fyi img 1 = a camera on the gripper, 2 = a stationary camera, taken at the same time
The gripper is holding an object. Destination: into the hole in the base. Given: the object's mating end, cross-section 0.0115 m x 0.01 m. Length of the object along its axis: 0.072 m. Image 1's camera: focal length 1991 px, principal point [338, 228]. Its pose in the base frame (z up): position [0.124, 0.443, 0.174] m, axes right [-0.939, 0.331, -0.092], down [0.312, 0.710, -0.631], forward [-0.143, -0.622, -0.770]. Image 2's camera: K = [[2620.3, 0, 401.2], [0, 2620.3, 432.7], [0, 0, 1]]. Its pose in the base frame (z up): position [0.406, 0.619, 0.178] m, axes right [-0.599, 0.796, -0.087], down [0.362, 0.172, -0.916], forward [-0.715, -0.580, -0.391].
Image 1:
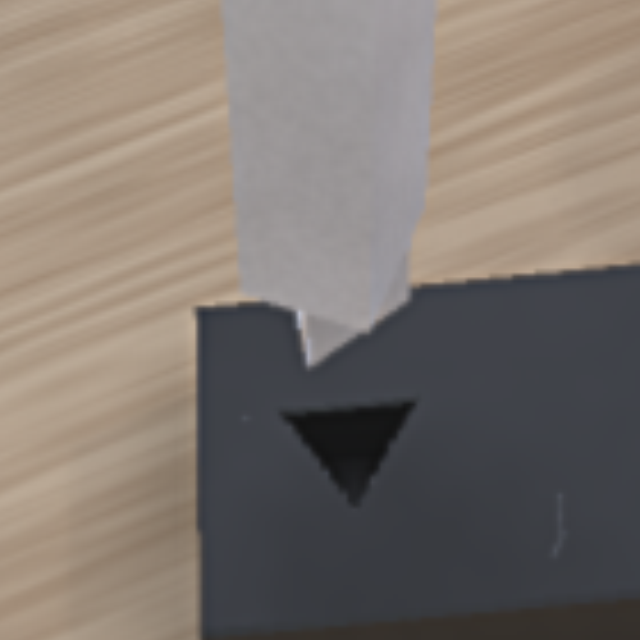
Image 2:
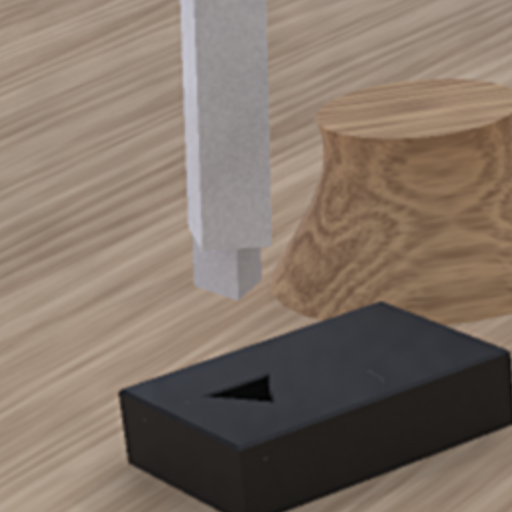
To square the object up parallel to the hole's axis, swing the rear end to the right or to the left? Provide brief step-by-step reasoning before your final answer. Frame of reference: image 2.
Tip at [231, 289]
30 mm back along its center line: [226, 113]
If it were straight, that would be at [210, 116]
The difference has a component of 15.7 px to the right
At about 6.15 px/mm, that's 15.7 / 6.15 = 2.6 mm
Its rear end leans asin(2.6 / 30) = 5° that way, so its tip points to the left
So: Left
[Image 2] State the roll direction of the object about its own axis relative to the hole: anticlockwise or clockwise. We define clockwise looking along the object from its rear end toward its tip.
Clockwise
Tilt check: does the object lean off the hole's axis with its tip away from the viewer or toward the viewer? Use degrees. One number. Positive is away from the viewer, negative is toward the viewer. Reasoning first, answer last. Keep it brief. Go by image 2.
If it were straight, the object would be seen about 71° from end-on
It's seen about 73° from end-on
Its rear end leans 73 - 71 = 2° away from the viewer, so its tip points toward the viewer
So: -2
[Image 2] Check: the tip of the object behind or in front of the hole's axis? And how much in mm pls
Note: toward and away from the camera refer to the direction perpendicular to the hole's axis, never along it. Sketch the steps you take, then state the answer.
Image 2: tip at [231, 289], hole at [248, 390]
Image 1: tip at [334, 312], hole at [350, 438]
Let g be the gap along the axis, d the offset away from image 2's camera, and s the offset to the right in image 2
s ≈ -0.7 mm
In image 2 it looks 17.0 mm out along the axis: 0.93 g + 0.37 d = 17.0
In image 1 it looks 0.3 mm across the axis (right is positive): 0.58 d + 0.82 s = 0.3
Solving: g = 17.7 mm, d = 1.5 mm
So: Behind, 1.5 mm
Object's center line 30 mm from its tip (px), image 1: [334, 82]
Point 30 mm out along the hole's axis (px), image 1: [319, 242]
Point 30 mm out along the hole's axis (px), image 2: [227, 222]
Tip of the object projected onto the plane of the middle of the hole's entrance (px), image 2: [243, 387]
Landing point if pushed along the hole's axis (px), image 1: [351, 422]
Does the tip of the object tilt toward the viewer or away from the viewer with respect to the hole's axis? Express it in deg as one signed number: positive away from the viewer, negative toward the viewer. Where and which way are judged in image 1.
1
